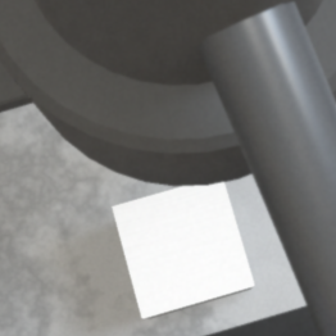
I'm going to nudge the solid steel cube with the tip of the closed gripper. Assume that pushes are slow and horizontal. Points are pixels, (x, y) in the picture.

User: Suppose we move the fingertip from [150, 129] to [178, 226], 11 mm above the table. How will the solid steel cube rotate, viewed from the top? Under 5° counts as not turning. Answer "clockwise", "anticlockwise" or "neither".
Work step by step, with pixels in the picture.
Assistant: In the picture, it goes mostly down.
The center of mass is at [184, 250].
The push's line passes through the center of mass.
Pushing down, through the center of mass, slides it with almost no turn.
Answer: neither
